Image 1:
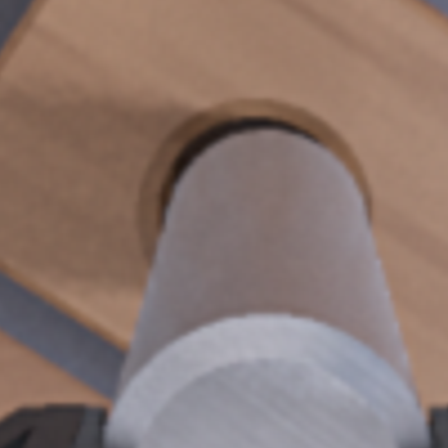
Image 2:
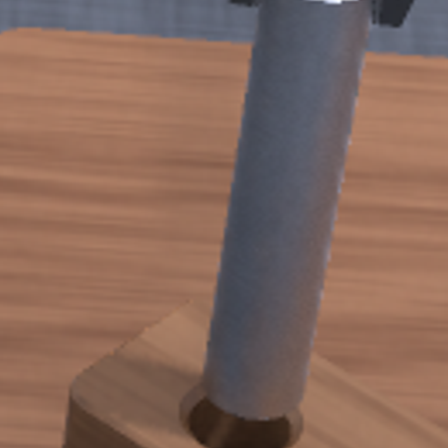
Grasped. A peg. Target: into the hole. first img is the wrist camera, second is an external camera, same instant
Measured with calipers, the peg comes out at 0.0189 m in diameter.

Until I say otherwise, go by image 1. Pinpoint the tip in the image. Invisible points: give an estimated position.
[267, 225]
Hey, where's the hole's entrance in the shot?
[254, 215]
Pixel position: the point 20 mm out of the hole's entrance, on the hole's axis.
[253, 248]
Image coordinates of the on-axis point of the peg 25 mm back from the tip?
[267, 271]
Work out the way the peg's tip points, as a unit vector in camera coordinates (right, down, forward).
[0.00, -0.13, 0.99]
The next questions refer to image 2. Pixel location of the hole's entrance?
[241, 417]
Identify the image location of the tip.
[251, 394]
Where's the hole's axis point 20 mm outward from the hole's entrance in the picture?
[254, 333]
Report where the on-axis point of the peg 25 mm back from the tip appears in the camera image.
[269, 287]
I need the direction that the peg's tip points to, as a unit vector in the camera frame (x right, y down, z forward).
[-0.06, 0.78, 0.62]
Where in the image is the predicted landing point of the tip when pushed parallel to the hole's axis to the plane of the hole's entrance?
[247, 418]
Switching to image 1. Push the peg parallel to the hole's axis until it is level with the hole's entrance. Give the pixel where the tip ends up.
[267, 216]
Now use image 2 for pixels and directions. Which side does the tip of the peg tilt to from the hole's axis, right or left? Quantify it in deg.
0 degrees
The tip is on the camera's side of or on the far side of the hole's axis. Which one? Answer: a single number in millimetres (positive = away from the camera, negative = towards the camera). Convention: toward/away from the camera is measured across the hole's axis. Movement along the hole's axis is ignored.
0
